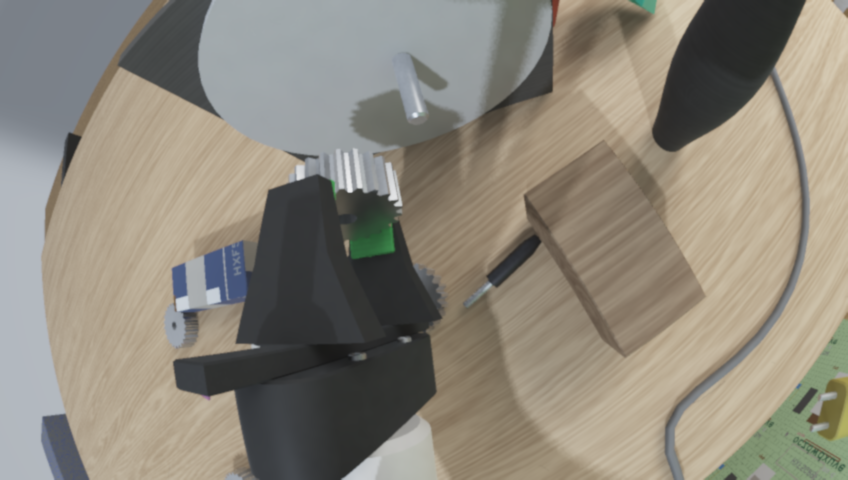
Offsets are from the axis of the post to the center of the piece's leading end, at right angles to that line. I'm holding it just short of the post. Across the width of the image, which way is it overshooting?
To the left.
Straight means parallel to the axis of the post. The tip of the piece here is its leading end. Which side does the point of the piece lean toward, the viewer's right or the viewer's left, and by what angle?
The viewer's right, 2°
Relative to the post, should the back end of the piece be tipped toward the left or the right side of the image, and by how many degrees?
Toward the right side, 2 degrees
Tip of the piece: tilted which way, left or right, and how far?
2° to the right
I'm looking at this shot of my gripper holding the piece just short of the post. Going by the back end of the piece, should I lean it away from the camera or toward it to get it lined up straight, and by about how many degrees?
Away from the camera, 9°
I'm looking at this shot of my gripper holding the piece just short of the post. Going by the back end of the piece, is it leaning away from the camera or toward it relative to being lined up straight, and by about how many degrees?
Toward the camera, 9°
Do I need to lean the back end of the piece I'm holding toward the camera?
No.
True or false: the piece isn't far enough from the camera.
False
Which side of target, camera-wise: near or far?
Far.
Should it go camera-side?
Yes.
